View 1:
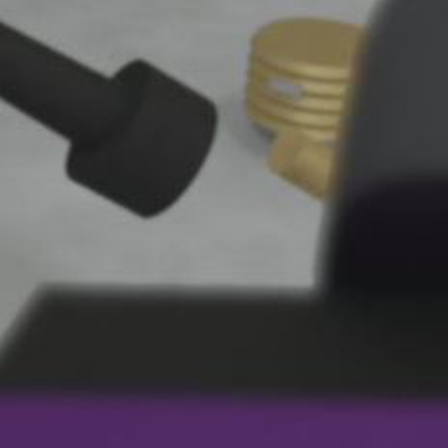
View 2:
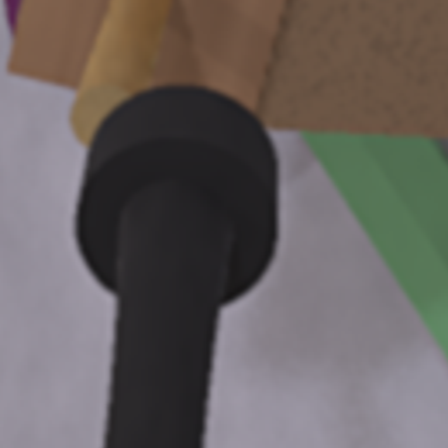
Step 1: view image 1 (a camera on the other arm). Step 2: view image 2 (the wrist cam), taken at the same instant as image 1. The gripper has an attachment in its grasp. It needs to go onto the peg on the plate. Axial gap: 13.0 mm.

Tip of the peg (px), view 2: (105, 119)
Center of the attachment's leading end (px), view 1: (177, 158)
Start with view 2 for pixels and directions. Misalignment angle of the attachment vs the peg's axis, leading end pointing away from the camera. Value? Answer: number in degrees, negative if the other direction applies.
-9
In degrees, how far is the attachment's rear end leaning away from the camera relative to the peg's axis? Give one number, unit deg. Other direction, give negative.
9
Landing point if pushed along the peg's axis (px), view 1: (252, 202)
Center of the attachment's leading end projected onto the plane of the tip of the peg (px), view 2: (189, 126)
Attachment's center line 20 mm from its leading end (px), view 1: (34, 78)
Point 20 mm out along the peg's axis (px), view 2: (83, 189)
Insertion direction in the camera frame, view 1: [0.60, 0.48, 0.64]
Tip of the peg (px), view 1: (285, 150)
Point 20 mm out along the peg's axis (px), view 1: (168, 78)
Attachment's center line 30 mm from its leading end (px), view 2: (161, 366)
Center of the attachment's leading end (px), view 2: (182, 170)
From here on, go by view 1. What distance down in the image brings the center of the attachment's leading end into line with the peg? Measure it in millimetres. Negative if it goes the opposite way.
-7.7
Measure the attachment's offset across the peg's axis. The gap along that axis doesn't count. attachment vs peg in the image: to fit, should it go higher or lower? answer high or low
high
